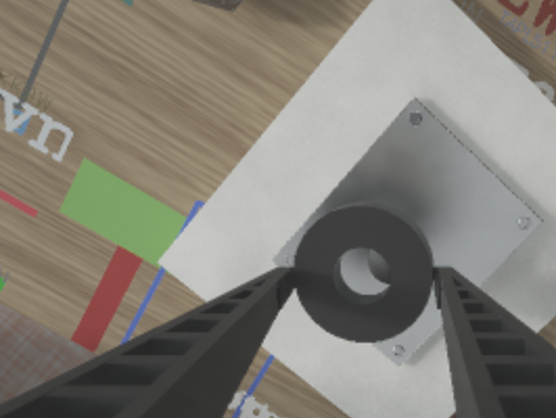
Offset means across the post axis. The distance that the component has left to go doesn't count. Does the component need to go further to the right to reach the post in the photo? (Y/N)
Y
